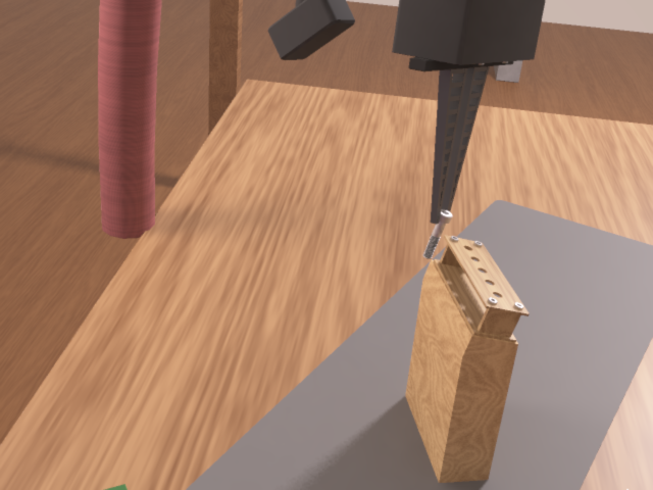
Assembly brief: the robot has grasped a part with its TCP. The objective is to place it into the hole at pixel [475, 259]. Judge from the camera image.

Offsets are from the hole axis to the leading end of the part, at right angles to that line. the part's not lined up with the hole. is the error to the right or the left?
to the left

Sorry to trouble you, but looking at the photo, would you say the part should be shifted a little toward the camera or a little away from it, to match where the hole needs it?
away
